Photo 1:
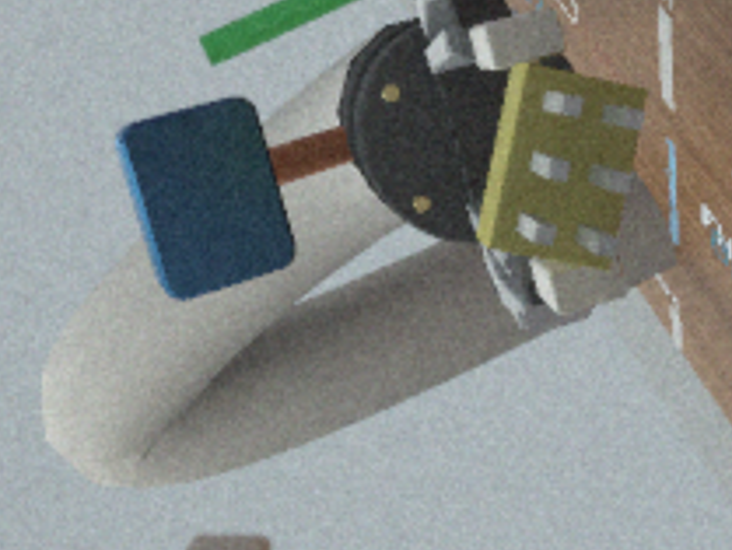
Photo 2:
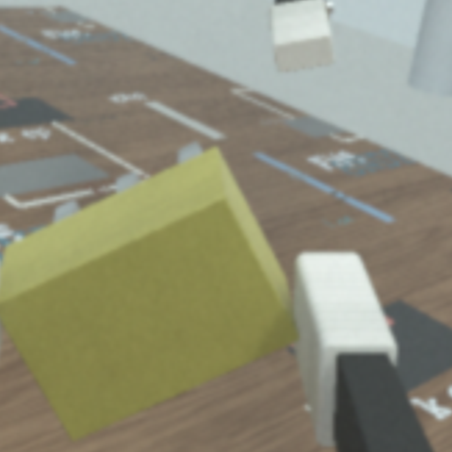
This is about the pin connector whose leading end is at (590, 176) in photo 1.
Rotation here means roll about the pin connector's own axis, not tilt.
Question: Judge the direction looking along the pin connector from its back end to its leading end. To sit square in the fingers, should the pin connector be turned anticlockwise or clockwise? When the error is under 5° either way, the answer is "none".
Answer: clockwise

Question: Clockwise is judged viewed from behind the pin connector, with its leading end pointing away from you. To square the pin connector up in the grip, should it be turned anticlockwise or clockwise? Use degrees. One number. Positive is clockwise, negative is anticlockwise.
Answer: 27

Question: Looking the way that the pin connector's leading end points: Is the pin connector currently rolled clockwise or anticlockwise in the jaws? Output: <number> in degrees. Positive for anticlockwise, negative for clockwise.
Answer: 27

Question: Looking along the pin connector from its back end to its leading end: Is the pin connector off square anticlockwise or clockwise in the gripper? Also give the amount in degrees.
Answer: 27° anticlockwise
